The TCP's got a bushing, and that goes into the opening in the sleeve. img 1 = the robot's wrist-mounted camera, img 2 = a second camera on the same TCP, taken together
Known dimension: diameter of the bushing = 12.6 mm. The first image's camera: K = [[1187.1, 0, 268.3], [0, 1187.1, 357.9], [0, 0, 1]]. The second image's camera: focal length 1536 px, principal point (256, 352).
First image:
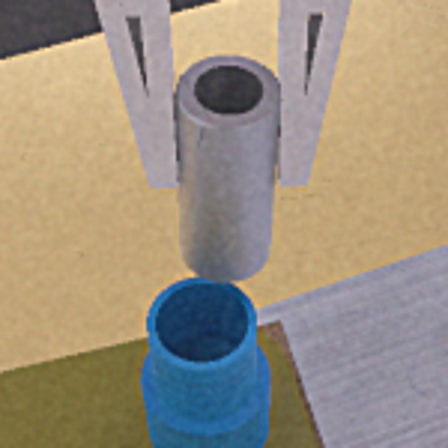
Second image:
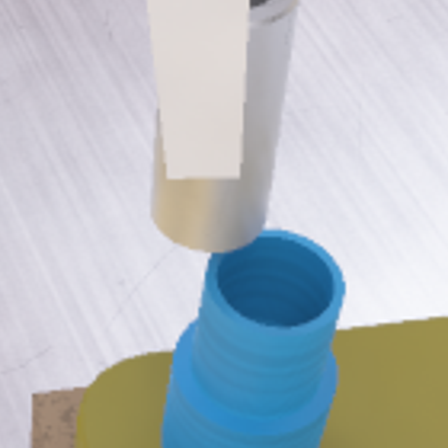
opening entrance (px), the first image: (202, 322)
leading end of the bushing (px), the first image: (225, 246)
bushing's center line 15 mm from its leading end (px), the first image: (226, 173)
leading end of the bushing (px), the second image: (208, 209)
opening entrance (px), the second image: (275, 280)
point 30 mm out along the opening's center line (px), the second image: (323, 74)
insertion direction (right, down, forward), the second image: [-0.14, 0.61, 0.78]
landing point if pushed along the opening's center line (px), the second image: (201, 251)
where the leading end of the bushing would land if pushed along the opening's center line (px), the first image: (226, 273)

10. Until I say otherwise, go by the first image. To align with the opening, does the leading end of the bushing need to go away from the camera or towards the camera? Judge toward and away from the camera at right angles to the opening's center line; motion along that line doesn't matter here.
towards

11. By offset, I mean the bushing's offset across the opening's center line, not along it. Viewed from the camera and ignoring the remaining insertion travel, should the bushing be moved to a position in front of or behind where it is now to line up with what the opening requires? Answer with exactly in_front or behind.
in_front

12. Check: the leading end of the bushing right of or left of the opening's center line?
right

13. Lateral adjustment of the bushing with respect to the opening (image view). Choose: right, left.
Left

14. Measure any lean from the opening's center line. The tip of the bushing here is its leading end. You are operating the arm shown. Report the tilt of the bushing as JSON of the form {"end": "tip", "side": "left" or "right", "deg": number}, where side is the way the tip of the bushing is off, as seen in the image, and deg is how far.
{"end": "tip", "side": "left", "deg": 2}

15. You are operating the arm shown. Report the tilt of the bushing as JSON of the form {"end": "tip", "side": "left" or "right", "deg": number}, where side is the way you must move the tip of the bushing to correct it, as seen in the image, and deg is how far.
{"end": "tip", "side": "right", "deg": 2}

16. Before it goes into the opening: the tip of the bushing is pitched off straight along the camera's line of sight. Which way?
Toward the lens

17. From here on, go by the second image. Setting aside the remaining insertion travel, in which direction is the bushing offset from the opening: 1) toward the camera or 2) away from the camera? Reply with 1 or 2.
2
